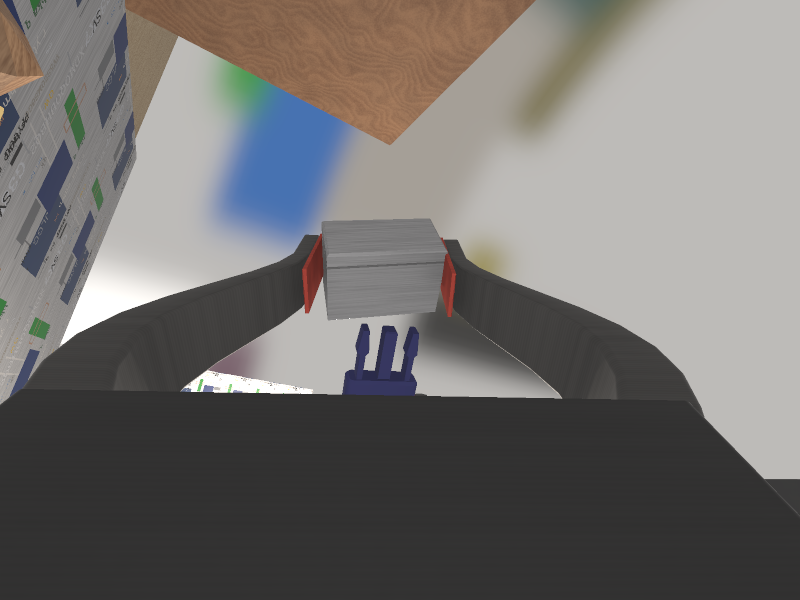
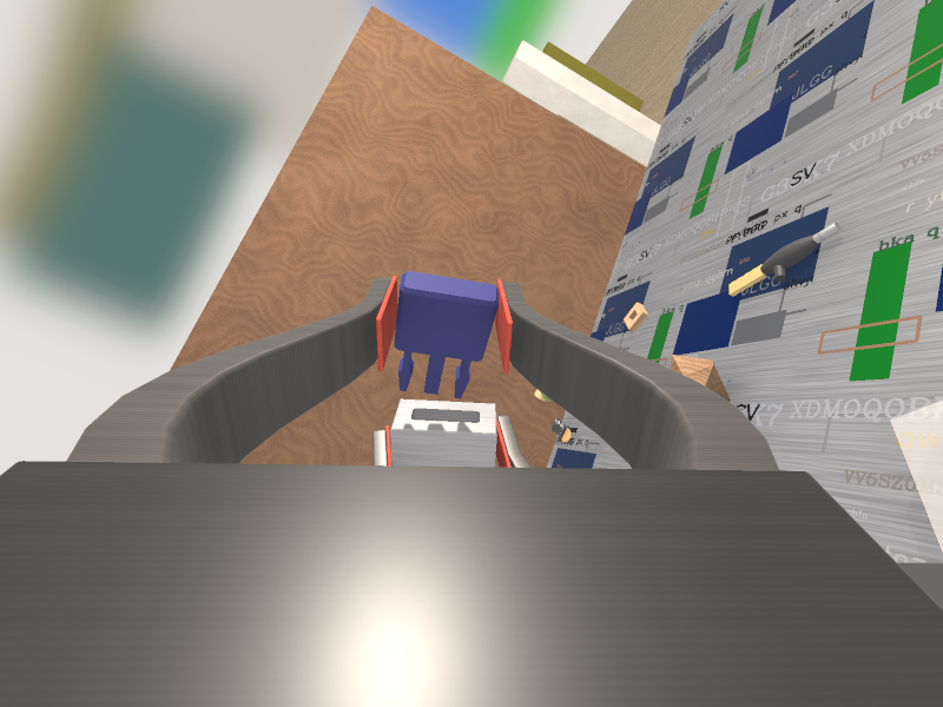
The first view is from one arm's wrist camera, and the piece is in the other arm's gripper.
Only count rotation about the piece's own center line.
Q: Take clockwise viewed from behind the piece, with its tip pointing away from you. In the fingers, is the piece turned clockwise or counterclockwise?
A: clockwise
